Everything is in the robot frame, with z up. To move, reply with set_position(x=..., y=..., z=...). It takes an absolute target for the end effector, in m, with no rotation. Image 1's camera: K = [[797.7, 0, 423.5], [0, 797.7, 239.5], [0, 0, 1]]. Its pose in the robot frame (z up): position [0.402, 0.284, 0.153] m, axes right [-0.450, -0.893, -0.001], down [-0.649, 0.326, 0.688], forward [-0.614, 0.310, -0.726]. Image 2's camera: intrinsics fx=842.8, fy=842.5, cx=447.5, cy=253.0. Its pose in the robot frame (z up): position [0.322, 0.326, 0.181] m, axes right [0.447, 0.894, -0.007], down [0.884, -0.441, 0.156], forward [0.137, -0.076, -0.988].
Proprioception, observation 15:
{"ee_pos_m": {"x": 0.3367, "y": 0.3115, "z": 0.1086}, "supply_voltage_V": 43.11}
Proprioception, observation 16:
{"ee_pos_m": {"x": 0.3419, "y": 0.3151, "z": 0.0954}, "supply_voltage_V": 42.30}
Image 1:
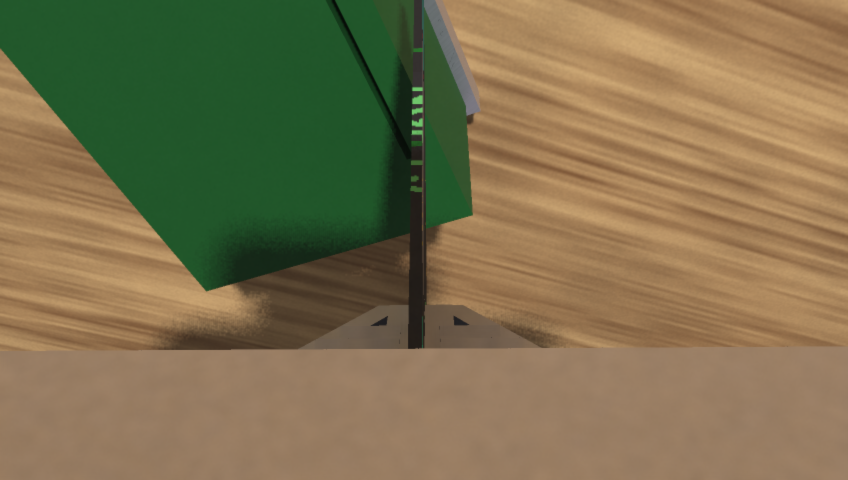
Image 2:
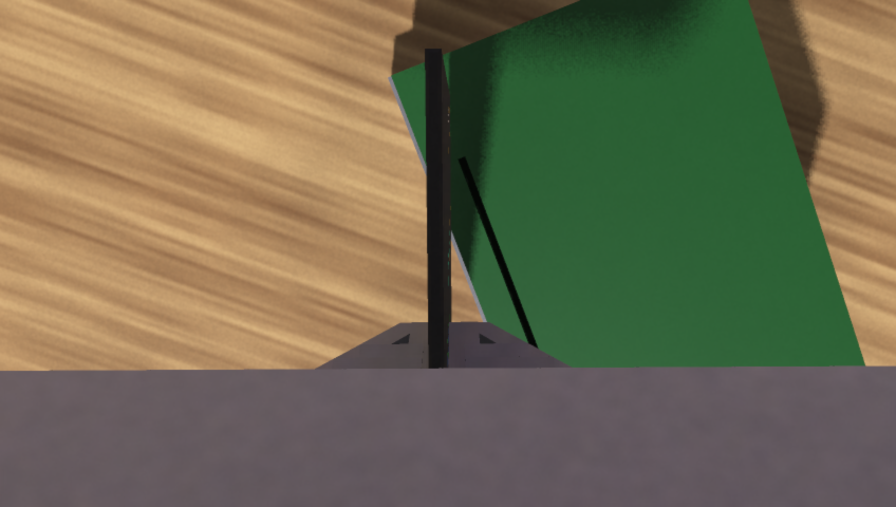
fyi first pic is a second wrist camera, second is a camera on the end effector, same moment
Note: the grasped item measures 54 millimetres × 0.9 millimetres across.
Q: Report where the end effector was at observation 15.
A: {"x": 0.3367, "y": 0.3115, "z": 0.1086}

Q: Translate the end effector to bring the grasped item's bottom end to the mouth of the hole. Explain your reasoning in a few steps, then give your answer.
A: Now at {"x": 0.3419, "y": 0.3151, "z": 0.0954}
Move by {"x": 0.0125, "y": 0.0070, "z": -0.0051}
x: 0.3419 + 0.0125 = 0.3544
y: 0.3151 + 0.0070 = 0.3221
z: 0.0954 - 0.0051 = 0.0903
Answer: set_position(x=0.3544, y=0.3221, z=0.0903)

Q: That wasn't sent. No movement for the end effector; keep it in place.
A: set_position(x=0.3419, y=0.3151, z=0.0954)
